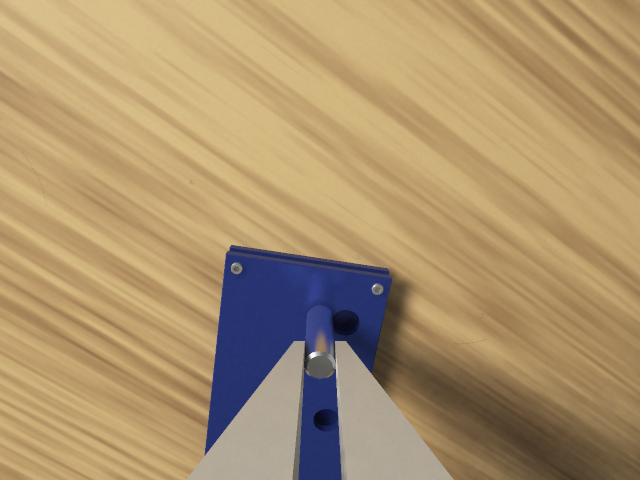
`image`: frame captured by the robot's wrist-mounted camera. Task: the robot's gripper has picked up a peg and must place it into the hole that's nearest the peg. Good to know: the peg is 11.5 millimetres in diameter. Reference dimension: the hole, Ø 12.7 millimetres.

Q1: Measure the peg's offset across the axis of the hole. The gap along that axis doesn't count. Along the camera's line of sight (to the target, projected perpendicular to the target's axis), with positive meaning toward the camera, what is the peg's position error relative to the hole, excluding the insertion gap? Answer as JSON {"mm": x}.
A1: {"mm": 4.5}
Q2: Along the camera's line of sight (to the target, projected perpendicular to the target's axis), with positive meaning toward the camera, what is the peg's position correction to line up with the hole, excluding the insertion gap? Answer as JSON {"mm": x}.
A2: {"mm": -4.5}
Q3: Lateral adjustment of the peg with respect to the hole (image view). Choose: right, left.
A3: Right
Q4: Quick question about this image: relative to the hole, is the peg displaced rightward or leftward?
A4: It's displaced leftward.
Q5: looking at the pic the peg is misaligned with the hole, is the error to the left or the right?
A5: to the left
